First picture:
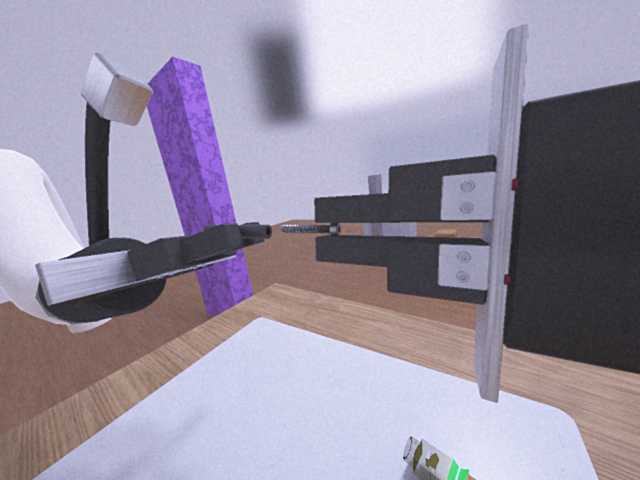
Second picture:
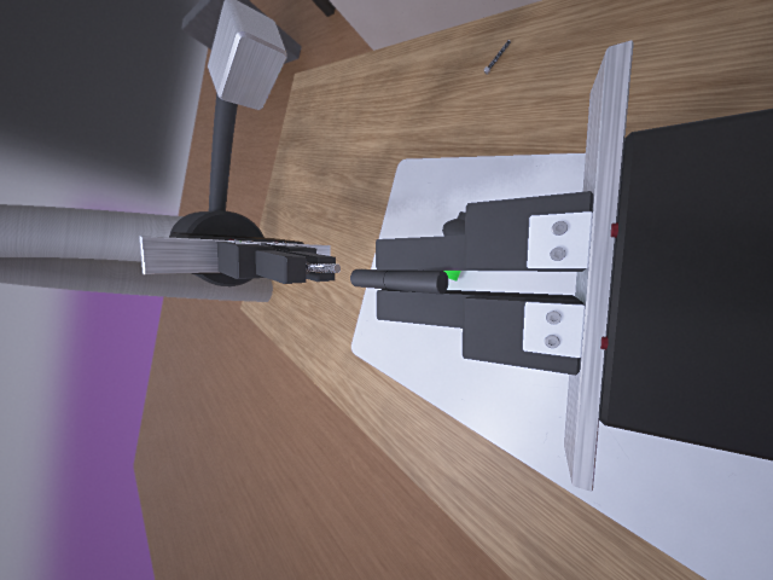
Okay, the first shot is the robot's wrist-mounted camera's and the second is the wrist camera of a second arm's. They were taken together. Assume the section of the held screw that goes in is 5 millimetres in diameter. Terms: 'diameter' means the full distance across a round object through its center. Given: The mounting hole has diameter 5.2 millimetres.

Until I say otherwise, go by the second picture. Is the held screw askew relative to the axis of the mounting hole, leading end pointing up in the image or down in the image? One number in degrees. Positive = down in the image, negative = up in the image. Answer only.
0
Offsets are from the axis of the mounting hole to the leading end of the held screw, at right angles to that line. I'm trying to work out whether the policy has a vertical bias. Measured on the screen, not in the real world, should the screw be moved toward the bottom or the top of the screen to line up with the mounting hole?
Bottom
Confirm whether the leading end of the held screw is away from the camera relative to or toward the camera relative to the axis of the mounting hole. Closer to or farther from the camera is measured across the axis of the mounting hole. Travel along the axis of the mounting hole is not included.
Toward
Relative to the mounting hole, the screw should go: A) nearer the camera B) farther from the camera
B
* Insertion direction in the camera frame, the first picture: [-0.94, -0.02, 0.35]
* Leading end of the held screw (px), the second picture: (337, 268)
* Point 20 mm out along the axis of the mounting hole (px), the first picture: (295, 231)
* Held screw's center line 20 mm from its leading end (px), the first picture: (313, 229)
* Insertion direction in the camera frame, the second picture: [0.74, 0.08, -0.66]
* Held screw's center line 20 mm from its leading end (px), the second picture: (316, 268)
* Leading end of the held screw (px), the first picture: (282, 229)
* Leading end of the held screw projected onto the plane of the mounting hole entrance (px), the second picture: (354, 268)
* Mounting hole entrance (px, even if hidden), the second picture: (357, 277)
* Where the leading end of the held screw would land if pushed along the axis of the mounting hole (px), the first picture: (263, 229)
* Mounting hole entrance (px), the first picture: (268, 231)
